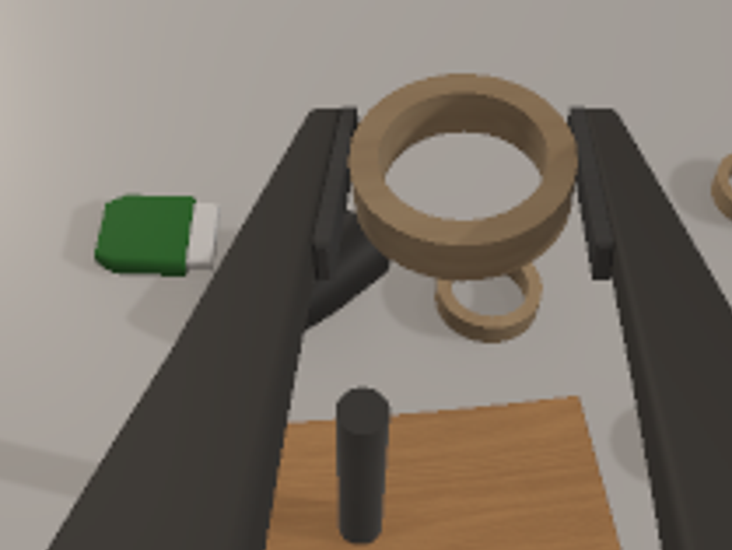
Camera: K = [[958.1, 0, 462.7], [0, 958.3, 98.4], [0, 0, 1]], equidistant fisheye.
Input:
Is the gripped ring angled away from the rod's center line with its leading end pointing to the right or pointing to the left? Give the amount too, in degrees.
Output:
Right, 5.5°
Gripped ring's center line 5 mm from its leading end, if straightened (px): (466, 166)
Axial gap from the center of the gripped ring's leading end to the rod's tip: 66.6 mm
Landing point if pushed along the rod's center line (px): (429, 422)
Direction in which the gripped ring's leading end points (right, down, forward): [0.00, 0.71, 0.71]
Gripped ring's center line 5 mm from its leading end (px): (463, 168)
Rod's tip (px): (362, 410)
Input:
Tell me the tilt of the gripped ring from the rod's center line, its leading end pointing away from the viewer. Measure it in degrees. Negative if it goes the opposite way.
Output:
3.3
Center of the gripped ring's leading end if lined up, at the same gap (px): (371, 176)
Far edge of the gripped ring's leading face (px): (466, 113)
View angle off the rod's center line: 29.1°
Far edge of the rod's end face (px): (365, 387)
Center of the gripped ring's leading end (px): (463, 191)
